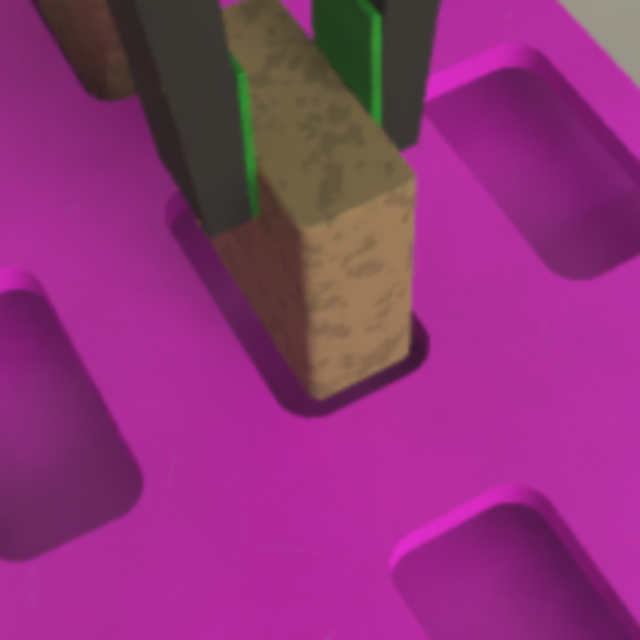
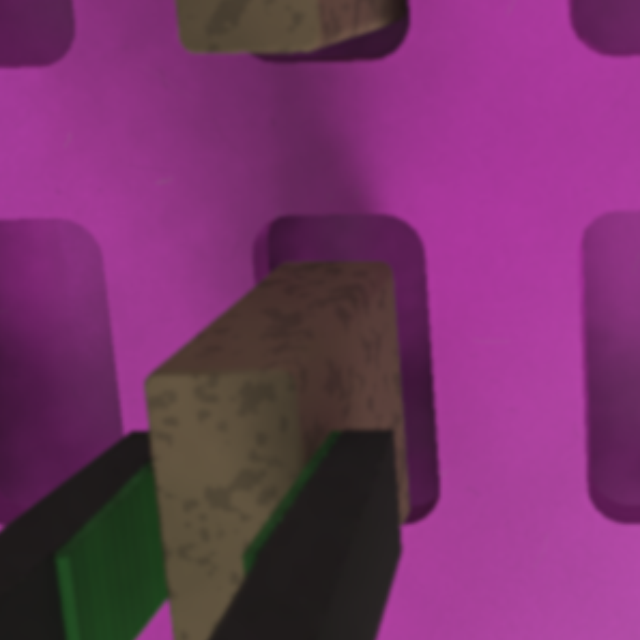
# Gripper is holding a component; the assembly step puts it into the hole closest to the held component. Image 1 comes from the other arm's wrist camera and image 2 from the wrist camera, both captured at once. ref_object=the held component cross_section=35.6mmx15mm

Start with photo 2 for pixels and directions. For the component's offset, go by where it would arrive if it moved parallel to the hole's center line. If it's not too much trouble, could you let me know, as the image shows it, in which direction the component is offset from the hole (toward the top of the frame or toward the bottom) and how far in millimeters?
Toward the bottom of the frame, 1.9 mm
